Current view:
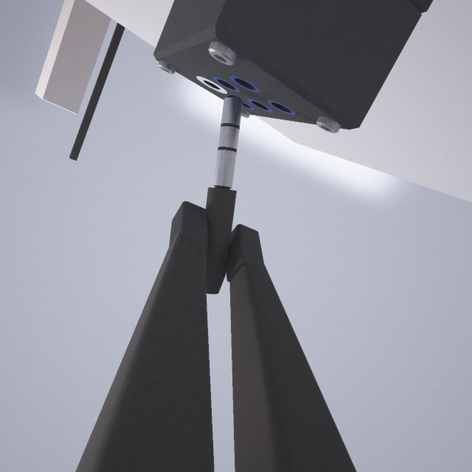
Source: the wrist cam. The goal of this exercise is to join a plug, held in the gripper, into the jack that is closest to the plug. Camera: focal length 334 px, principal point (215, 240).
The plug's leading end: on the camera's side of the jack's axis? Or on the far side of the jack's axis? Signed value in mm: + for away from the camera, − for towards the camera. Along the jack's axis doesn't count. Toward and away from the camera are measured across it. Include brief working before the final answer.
Leading end at (233, 97), jack at (226, 84)
Gap along the axis ≈ 2.7 mm
Pushed straight in, it lands at (237, 89)
Its miss has a component of 0.7 px towards the camera
Scale that way ≈ 0.61 px/mm
Offset = 0.7 / 0.61 = 1.1 mm
=> -1.1

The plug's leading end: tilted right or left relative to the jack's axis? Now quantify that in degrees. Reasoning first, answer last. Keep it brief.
Leading end at (233, 97)
50 mm back along its center line: (215, 247)
If it were straight, that would be at (172, 231)
The difference has a component of 43.5 px right
At about 2.83 px/mm, that's 43.5 / 2.83 = 15.4 mm
Its rear end leans asin(15.4 / 50) = 18° that way, so its leading end points left
=> 18° left

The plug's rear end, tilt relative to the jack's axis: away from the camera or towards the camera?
towards

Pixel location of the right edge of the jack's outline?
(236, 89)

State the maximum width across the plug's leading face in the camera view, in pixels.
13

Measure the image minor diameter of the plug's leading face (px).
4

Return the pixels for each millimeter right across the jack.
3.1

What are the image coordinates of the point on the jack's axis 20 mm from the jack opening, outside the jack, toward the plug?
(200, 141)

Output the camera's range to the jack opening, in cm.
12.1 cm

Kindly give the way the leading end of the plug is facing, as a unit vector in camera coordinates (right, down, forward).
[0.12, -0.99, -0.10]
